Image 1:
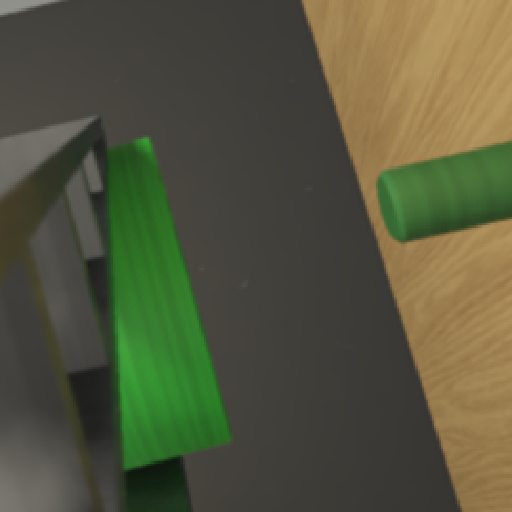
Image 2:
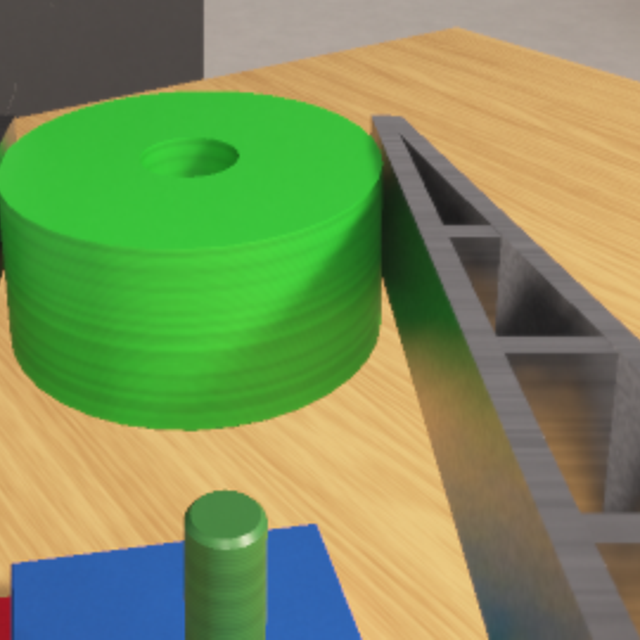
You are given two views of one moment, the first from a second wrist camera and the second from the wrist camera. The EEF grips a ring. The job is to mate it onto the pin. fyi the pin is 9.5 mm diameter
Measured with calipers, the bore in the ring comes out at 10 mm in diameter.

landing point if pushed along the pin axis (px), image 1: (396,238)
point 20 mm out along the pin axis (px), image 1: (231,243)
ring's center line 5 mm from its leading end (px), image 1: (152,294)
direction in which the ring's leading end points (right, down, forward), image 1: [0.96, -0.26, -0.04]

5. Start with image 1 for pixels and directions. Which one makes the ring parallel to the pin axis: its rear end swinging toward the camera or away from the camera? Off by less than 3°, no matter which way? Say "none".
none

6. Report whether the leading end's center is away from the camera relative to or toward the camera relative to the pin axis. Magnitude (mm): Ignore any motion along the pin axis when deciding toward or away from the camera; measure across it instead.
1 mm toward
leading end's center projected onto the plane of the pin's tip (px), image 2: (196,528)
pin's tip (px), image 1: (386,208)

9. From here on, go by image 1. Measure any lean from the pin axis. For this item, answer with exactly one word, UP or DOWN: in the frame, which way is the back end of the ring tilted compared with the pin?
DOWN
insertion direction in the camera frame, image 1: [0.97, -0.23, -0.06]
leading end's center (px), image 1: (190,284)
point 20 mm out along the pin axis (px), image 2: (226,356)
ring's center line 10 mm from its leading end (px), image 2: (192,229)
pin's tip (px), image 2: (225,513)
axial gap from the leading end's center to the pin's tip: 26 mm

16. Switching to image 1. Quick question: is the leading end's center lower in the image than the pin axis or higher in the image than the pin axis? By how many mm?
4 mm lower

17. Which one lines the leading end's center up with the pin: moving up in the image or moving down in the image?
up
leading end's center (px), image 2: (196,315)
